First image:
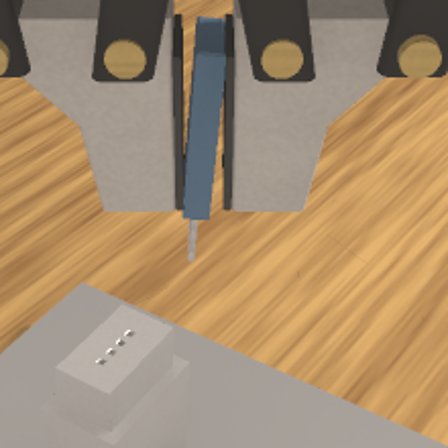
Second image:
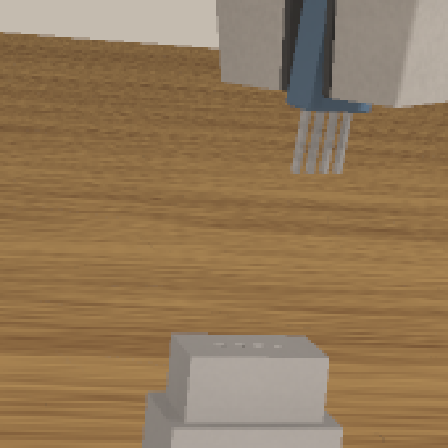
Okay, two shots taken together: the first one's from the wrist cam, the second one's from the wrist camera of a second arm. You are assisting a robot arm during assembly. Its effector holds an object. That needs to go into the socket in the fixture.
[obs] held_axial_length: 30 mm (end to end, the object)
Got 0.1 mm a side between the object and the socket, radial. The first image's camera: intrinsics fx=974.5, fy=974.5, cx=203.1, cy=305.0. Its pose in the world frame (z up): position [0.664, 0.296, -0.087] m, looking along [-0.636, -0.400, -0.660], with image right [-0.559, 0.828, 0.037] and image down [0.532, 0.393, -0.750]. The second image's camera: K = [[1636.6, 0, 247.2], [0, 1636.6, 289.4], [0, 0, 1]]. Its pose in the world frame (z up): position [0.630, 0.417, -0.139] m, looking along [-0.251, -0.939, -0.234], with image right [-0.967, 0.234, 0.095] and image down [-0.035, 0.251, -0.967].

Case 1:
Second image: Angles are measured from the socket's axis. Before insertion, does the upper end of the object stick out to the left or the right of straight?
right
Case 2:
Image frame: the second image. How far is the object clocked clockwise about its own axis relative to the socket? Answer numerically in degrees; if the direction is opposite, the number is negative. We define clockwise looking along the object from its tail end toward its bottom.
-32
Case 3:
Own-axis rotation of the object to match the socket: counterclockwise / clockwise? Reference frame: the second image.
Clockwise
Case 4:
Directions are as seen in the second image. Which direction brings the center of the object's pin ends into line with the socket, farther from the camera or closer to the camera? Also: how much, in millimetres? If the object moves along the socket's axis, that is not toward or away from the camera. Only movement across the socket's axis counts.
10.5 mm farther
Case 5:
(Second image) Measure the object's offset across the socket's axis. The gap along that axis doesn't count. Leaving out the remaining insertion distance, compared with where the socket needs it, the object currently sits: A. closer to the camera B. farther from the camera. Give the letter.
A
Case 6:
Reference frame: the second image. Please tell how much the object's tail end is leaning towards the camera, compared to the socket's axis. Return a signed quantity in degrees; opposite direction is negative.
-1
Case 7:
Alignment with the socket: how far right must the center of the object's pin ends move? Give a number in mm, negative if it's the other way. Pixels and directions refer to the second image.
-5.8
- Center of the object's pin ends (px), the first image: [191, 243]
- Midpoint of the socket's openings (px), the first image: [116, 347]
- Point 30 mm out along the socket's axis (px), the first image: [111, 189]
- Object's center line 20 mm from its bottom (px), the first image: [203, 112]
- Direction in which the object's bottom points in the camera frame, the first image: [-0.09, 0.78, 0.61]
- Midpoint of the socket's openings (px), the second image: [249, 345]
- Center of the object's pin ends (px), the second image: [316, 172]
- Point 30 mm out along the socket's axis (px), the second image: [273, 108]
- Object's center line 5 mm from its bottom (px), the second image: [324, 130]
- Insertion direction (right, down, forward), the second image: [-0.10, 0.97, 0.23]
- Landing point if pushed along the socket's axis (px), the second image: [294, 374]
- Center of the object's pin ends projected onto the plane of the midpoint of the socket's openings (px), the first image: [186, 368]
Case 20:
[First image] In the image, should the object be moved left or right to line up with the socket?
Left
